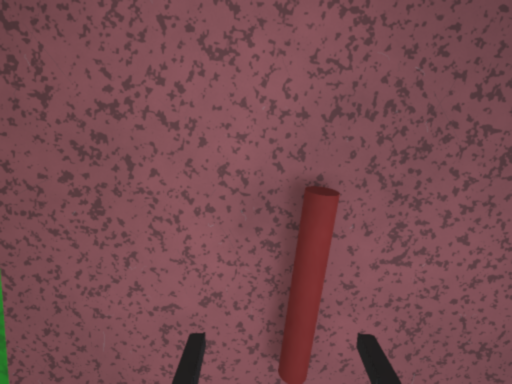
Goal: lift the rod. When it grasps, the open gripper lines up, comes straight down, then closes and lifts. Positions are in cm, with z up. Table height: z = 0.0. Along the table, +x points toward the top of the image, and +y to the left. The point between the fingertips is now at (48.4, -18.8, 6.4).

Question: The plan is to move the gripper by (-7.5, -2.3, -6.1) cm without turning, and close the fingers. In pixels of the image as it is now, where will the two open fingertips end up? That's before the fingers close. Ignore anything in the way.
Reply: (260, 365) and (354, 365)

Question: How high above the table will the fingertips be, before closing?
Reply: 0.3 cm

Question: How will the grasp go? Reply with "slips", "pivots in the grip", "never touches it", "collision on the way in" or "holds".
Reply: holds

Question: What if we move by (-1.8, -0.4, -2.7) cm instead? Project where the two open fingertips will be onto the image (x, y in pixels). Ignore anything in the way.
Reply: (223, 329) and (345, 329)

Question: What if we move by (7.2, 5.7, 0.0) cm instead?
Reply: (34, 169) and (212, 169)

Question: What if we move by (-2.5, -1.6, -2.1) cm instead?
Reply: (247, 350) and (372, 351)
